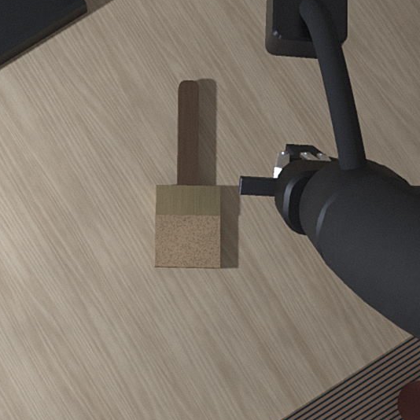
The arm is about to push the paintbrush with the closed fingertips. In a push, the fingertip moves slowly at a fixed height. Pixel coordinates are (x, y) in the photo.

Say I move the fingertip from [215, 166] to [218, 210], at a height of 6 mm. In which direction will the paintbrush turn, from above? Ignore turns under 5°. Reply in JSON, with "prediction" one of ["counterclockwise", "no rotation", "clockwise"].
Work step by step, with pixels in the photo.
In the photo, it goes mostly down.
The center of mass is at [187, 193].
The push's line passes right of the center of mass.
Pushing down, right of the center of mass, turns it clockwise.
Answer: {"prediction": "clockwise"}
